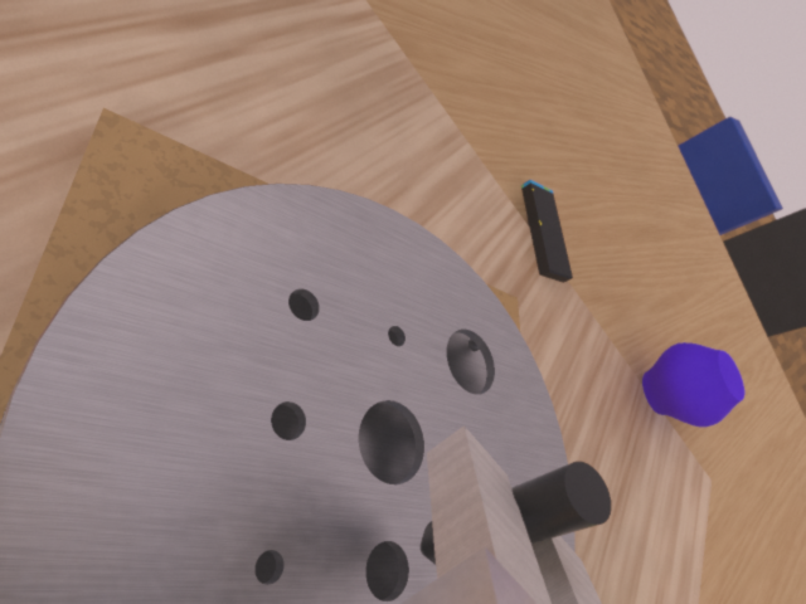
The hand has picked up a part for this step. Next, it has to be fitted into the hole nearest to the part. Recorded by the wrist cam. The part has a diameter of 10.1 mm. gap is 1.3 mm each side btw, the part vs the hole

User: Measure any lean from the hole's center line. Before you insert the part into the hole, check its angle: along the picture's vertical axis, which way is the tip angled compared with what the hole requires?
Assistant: Down

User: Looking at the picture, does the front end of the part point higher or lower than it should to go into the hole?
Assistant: lower

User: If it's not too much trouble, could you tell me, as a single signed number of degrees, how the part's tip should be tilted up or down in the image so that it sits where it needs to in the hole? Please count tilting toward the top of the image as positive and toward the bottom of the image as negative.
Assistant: +9.0°

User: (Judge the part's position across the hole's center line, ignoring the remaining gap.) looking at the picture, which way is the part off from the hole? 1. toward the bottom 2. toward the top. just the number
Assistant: 2

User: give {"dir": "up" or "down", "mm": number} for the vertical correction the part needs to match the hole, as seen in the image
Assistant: {"dir": "down", "mm": 5}

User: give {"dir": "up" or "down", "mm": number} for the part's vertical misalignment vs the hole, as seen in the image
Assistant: {"dir": "up", "mm": 5}

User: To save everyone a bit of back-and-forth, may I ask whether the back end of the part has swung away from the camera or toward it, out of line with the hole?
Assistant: Toward

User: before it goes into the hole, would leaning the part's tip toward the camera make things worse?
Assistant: no

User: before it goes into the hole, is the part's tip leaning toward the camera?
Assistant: no

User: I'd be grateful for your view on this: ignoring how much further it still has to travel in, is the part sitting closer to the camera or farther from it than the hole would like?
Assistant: farther
